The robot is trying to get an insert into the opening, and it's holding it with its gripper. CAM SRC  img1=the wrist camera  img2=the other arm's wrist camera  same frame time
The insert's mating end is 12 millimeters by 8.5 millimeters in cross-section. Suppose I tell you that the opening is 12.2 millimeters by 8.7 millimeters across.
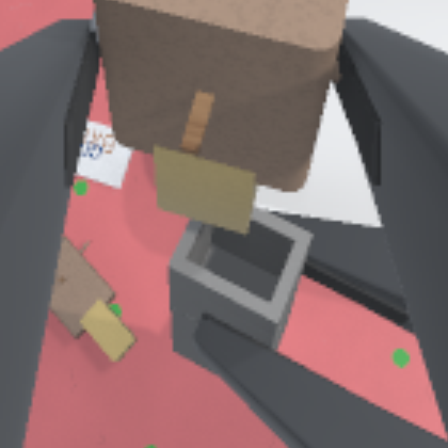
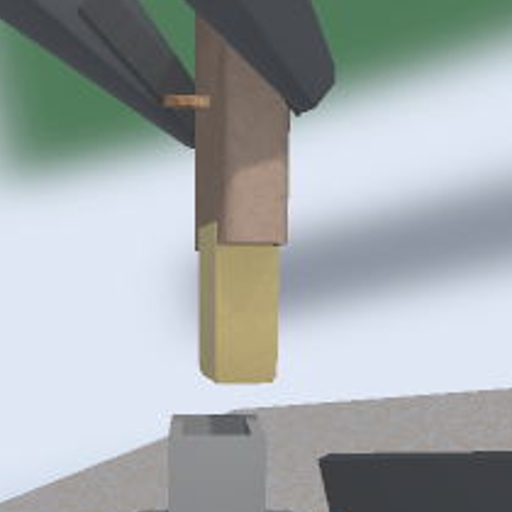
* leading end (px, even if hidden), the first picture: (210, 193)
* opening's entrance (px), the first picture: (241, 249)
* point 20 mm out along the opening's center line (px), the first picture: (247, 194)
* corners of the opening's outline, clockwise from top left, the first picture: (213, 199), (295, 240), (270, 303), (185, 259)
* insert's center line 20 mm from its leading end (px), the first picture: (212, 130)
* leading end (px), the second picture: (235, 378)
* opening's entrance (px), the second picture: (215, 425)
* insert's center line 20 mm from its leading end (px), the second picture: (237, 235)
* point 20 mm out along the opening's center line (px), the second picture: (216, 276)
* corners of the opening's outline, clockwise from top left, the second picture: (184, 417), (244, 417), (251, 434), (182, 434)
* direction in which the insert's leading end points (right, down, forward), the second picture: [0.00, 0.99, 0.15]
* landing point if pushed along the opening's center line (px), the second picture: (235, 417)
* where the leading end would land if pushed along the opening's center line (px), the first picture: (209, 208)
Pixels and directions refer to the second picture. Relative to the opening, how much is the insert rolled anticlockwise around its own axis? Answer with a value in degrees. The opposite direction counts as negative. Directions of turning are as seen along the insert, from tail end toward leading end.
10.5
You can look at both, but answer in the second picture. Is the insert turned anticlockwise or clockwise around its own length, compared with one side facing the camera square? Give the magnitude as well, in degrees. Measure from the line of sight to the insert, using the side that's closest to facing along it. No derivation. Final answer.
13.7° anticlockwise
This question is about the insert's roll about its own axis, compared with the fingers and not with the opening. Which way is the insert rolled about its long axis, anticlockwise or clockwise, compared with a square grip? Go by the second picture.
clockwise
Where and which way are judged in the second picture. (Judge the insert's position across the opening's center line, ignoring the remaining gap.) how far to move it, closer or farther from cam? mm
closer, 6.2 mm
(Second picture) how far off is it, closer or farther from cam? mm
farther, 6.2 mm
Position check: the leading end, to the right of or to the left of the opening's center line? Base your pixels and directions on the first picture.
left
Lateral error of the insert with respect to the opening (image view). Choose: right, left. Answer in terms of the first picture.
Left
